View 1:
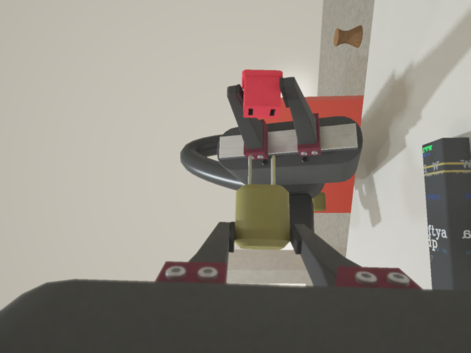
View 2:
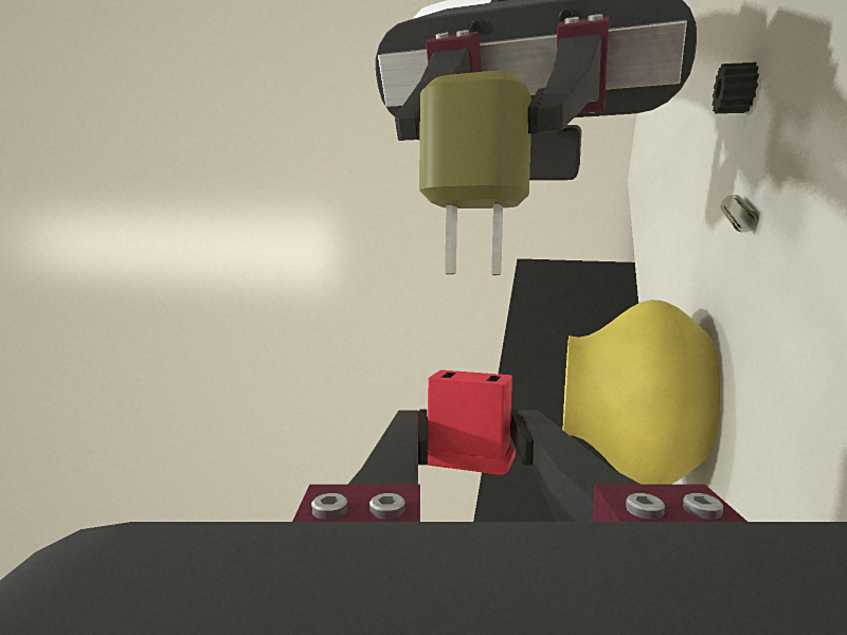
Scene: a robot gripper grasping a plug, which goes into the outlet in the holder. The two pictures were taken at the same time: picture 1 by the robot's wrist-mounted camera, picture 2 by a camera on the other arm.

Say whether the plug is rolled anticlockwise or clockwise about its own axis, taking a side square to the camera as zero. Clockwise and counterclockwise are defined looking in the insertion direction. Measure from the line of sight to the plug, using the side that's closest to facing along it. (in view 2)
clockwise
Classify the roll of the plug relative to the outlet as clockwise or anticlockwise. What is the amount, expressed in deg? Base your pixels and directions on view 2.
0°
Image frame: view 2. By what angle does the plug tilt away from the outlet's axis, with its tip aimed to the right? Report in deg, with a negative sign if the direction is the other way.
0
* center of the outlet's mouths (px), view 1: (261, 112)
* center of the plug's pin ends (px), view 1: (261, 157)
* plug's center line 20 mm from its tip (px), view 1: (261, 191)
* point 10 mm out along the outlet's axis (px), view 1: (261, 127)
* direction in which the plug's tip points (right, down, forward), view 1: [0.03, -0.95, 0.31]
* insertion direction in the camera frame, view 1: [0.03, -0.95, 0.31]
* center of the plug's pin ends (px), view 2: (473, 274)
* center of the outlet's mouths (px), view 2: (470, 376)
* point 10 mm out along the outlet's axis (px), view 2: (471, 341)
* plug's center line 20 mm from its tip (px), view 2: (474, 200)
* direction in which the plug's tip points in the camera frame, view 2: [-0.01, 1.00, 0.10]
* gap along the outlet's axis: 28.1 mm
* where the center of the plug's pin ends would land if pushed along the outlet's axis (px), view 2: (470, 376)
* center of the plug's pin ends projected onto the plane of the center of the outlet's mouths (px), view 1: (261, 112)
